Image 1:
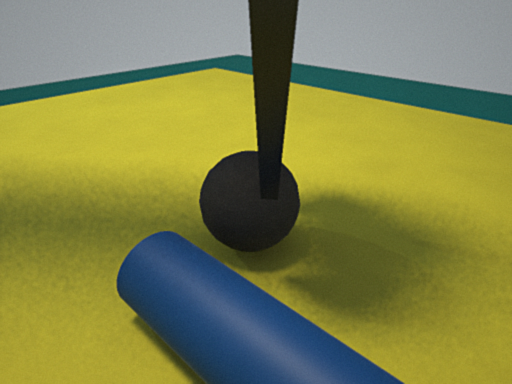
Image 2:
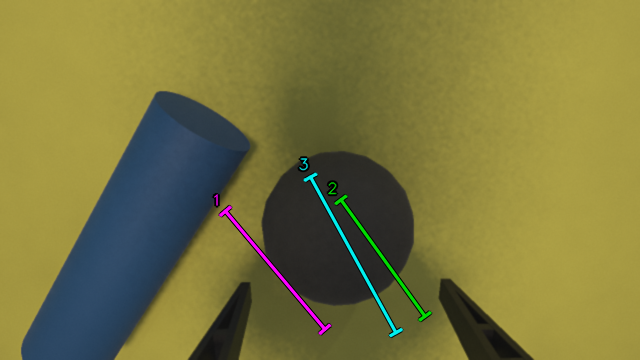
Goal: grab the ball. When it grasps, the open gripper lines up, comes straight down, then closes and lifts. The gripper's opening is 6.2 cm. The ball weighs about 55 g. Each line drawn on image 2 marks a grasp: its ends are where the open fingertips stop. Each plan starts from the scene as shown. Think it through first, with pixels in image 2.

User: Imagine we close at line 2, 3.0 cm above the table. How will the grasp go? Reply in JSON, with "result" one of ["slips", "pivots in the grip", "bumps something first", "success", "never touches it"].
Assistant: Open fingertips: (340, 199) and (424, 316)
Way in: a finger hits the ball at (336, 235).
Answer: {"result": "bumps something first"}

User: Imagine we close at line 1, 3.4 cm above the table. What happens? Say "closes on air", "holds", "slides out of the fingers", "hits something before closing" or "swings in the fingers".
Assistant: Open fingertips: (225, 211) and (324, 329)
Way in: clear.
The fingers overlap it by 0.9 cm from their tips.
They meet a corner or a slope.
That's too steep for friction to hold.
Answer: slides out of the fingers
